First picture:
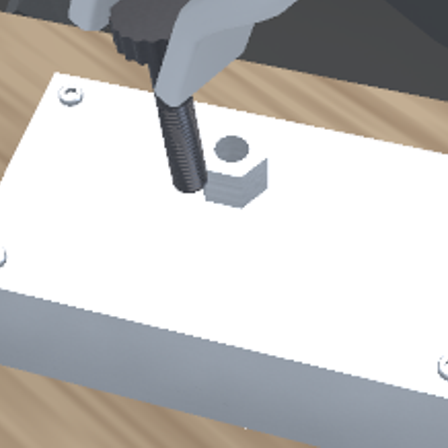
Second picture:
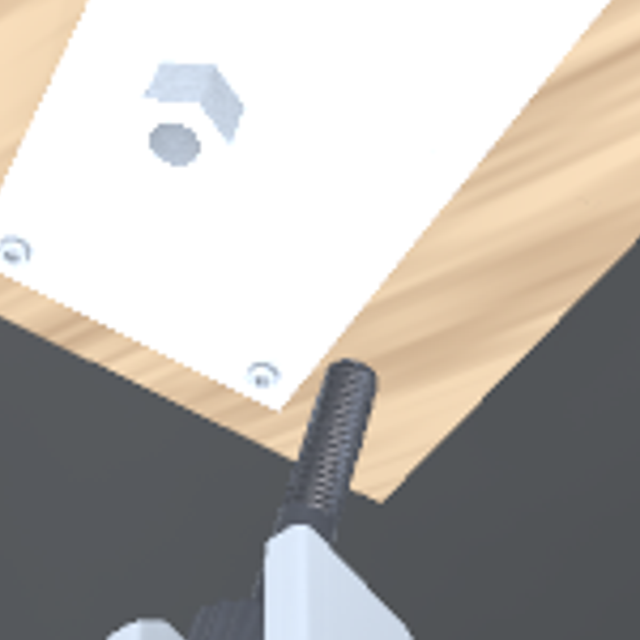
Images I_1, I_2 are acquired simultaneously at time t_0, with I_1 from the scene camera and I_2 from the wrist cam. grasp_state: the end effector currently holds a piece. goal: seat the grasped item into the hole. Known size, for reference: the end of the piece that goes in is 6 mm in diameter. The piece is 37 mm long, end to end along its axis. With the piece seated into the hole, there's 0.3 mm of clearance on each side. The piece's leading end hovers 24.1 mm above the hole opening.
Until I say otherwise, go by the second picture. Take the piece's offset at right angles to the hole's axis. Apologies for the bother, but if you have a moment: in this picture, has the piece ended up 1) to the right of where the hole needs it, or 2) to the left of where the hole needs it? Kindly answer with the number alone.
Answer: 1
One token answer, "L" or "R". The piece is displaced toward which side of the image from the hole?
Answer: R
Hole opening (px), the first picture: (231,148)
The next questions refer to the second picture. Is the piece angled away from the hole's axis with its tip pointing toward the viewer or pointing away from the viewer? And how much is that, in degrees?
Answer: 6 deg toward
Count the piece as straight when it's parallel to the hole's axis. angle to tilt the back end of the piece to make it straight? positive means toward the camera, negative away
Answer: +6°
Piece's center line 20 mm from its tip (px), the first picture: (172,92)
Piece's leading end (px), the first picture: (190,181)
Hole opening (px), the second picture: (174,144)
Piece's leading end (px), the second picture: (352,376)
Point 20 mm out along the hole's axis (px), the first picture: (230,75)
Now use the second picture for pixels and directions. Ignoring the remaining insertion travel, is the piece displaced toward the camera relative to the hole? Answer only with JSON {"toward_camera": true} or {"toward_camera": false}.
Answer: {"toward_camera": false}
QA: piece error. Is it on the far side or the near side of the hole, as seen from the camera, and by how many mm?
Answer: Far side, 5.2 mm
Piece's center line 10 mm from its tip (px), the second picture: (330,449)
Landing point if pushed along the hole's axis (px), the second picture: (376,241)
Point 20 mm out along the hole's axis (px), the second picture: (129,244)
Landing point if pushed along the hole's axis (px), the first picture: (195,269)
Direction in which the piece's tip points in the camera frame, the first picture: [0.14, 0.77, 0.62]
